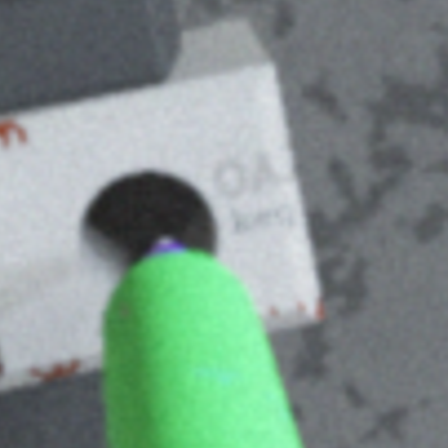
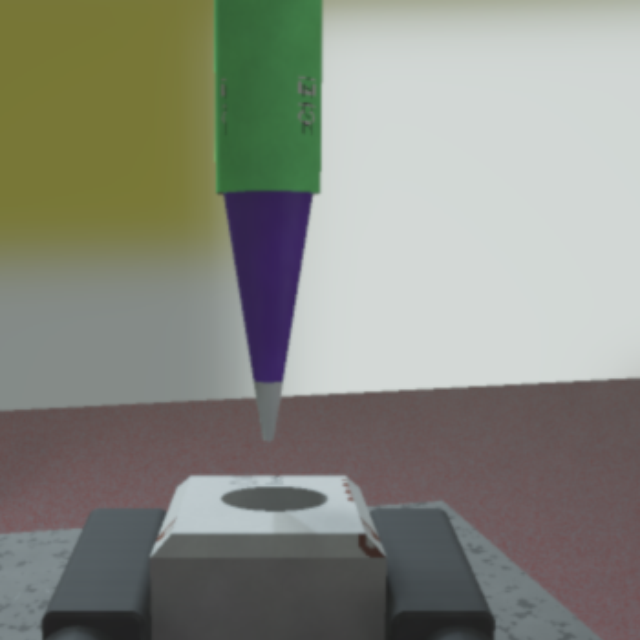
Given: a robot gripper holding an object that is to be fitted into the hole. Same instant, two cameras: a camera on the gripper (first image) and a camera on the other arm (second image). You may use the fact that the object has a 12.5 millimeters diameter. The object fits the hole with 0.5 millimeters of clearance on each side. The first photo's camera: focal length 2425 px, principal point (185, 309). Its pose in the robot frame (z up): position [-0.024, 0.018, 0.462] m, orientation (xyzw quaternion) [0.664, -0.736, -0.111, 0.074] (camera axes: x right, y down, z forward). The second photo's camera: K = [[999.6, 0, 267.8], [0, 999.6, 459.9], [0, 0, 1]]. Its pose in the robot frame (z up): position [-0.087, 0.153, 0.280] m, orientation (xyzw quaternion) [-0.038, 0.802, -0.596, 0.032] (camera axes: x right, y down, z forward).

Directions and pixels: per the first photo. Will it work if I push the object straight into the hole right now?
No. Move the object 1 mm left and 1 mm down in the image. Then slide it straight in.
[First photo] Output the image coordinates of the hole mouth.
(148, 239)
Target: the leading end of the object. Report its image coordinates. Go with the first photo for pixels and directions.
(163, 245)
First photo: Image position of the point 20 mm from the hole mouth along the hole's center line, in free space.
(157, 290)
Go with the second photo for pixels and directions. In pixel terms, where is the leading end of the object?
(268, 440)
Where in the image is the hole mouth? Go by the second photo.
(274, 498)
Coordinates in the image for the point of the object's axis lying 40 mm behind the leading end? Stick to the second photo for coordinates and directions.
(268, 102)
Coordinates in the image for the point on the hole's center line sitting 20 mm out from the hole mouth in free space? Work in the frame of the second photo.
(274, 337)
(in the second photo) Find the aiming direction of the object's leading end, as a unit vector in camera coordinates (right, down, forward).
[0.00, 0.98, 0.20]
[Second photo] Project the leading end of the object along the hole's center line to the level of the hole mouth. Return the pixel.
(268, 495)
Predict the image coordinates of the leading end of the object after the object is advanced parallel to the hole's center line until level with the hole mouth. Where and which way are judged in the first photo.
(160, 228)
